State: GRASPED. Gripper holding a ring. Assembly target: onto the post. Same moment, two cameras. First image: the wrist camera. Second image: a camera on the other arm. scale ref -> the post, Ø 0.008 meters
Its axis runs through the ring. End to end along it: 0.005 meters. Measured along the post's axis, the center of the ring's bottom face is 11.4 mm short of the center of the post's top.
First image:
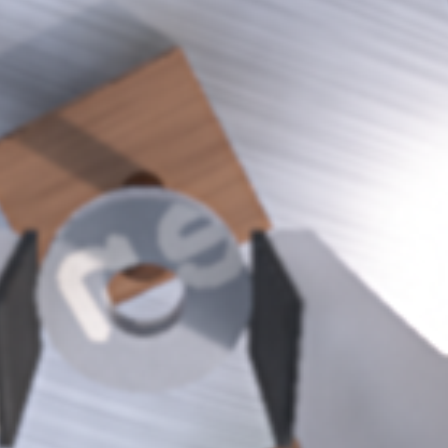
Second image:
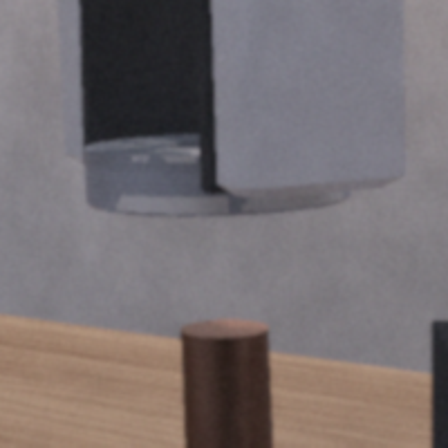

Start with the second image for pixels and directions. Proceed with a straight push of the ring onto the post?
Yes. It's lined up and straight, so push it straight on.
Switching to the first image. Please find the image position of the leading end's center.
(144, 284)
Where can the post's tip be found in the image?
(143, 255)
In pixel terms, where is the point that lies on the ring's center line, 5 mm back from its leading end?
(144, 300)
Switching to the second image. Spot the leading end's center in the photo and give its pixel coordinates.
(218, 199)
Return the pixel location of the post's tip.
(224, 328)
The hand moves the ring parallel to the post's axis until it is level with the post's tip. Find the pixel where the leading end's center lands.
(222, 328)
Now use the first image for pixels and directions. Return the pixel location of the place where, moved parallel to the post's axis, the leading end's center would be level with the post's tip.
(144, 254)
